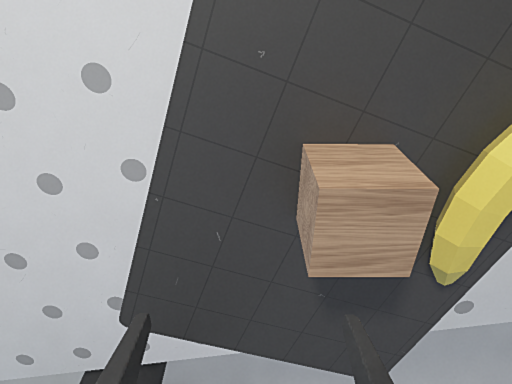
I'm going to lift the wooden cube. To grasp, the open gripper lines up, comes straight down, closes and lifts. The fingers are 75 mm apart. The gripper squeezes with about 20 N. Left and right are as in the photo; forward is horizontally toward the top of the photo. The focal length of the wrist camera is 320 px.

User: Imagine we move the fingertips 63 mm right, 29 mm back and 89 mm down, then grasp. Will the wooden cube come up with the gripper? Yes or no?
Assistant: Yes
